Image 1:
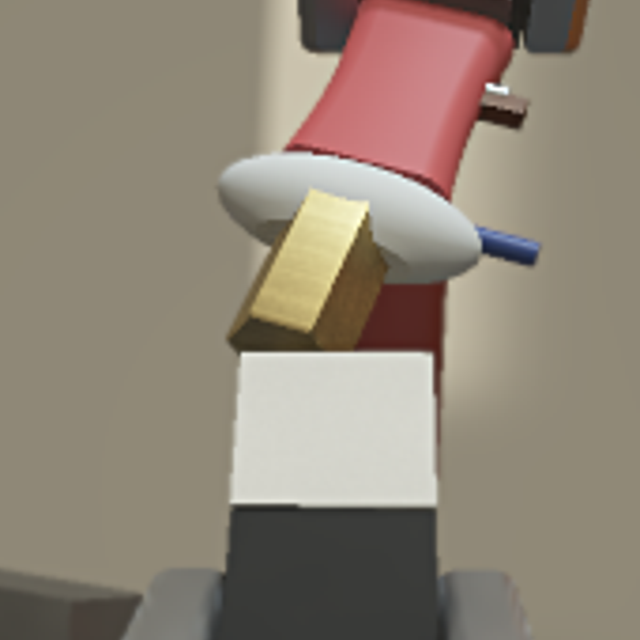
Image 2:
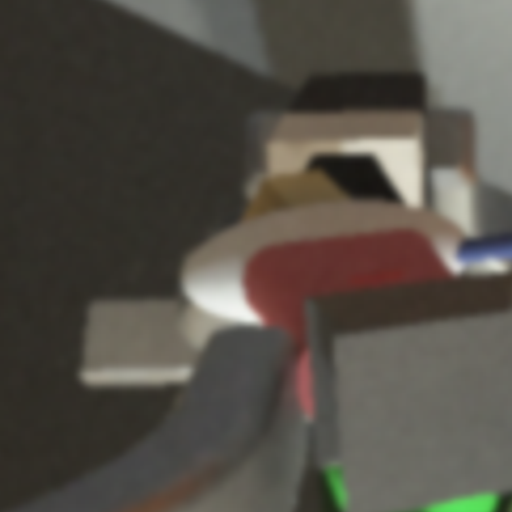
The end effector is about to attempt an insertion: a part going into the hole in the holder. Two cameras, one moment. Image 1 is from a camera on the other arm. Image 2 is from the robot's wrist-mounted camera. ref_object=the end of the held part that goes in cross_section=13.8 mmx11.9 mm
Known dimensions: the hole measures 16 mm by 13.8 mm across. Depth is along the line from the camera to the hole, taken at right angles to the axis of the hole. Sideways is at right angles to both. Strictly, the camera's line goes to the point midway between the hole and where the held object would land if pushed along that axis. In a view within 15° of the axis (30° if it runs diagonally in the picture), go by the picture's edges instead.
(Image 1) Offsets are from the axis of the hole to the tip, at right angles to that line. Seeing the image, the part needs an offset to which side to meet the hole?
The right
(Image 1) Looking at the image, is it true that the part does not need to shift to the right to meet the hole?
No
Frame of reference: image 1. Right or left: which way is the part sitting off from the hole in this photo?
left
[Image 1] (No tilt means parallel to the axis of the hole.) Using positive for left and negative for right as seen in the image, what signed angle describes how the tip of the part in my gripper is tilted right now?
19°
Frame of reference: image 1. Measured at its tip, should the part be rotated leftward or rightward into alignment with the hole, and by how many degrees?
Rightward, 19°
